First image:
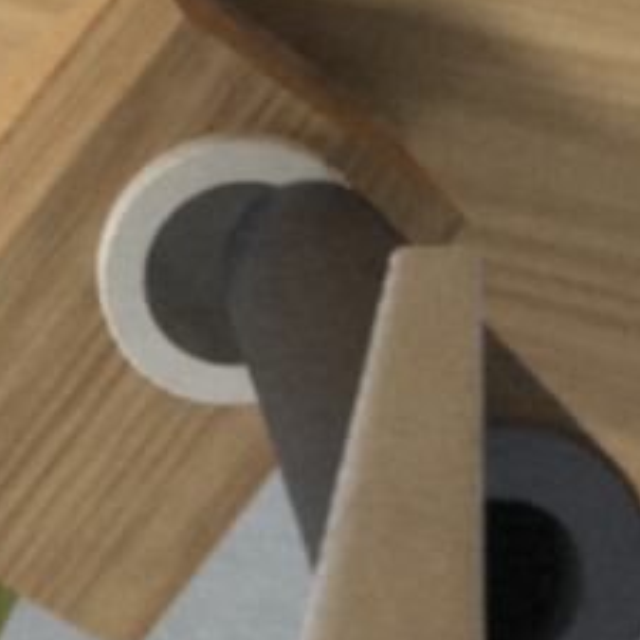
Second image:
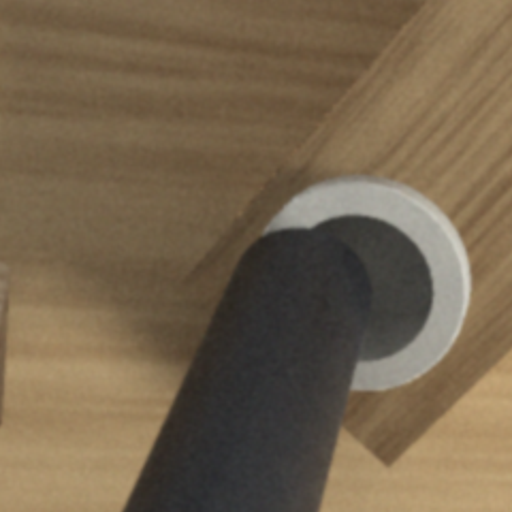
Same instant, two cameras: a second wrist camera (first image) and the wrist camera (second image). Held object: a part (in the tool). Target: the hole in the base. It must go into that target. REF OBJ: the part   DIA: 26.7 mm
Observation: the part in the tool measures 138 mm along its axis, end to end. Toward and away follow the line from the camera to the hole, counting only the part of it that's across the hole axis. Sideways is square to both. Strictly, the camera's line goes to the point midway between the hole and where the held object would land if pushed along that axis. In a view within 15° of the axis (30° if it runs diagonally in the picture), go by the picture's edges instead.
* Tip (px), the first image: (310, 268)
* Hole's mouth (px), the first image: (241, 274)
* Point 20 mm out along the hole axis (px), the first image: (261, 320)
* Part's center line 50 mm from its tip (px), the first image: (354, 341)
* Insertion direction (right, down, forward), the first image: [-0.27, -0.18, 0.95]
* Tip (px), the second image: (301, 292)
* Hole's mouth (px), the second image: (356, 289)
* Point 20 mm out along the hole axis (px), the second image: (336, 322)
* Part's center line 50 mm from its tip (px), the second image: (253, 428)
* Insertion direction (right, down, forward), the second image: [0.27, -0.33, 0.91]
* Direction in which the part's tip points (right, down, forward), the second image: [0.21, -0.46, 0.86]
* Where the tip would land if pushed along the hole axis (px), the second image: (304, 289)
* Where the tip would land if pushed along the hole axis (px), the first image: (308, 263)

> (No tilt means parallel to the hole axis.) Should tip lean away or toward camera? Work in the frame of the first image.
toward

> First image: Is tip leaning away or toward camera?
away

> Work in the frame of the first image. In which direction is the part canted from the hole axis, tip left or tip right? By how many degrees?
0°

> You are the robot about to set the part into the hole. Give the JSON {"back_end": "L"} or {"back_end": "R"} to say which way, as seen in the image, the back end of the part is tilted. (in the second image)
{"back_end": "R"}

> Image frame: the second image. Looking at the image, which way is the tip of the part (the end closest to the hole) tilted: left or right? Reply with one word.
left
